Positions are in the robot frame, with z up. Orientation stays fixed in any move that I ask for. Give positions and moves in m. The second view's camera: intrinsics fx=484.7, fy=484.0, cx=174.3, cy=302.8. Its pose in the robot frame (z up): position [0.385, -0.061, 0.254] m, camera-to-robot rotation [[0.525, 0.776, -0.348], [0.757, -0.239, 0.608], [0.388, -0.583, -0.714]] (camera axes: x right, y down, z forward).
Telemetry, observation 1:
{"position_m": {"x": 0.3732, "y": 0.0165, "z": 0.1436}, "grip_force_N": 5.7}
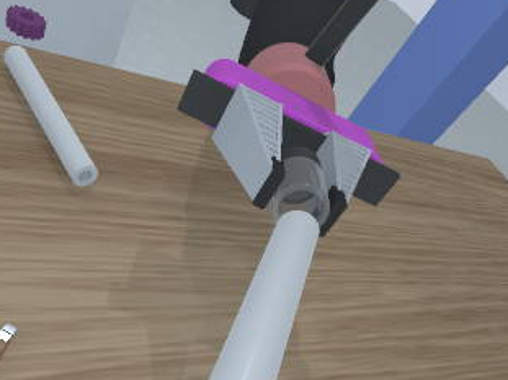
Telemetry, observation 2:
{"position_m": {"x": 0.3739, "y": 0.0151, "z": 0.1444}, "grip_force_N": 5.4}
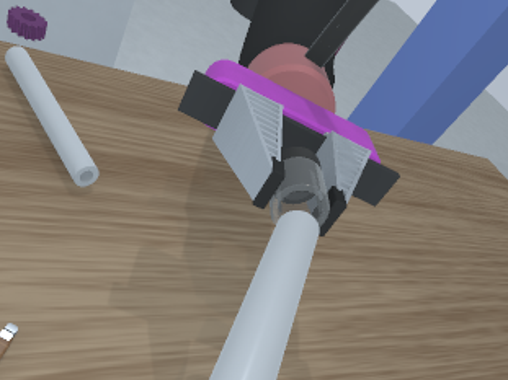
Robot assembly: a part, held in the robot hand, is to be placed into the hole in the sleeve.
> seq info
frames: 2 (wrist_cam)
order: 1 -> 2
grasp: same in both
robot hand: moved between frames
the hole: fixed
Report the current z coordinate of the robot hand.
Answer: 0.1444

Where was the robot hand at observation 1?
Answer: {"x": 0.3732, "y": 0.0165, "z": 0.1436}

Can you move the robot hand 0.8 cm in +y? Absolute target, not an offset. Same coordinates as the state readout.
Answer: {"x": 0.3739, "y": 0.0231, "z": 0.1444}

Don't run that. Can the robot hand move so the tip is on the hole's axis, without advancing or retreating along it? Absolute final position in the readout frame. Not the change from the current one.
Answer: {"x": 0.3744, "y": 0.0159, "z": 0.1464}
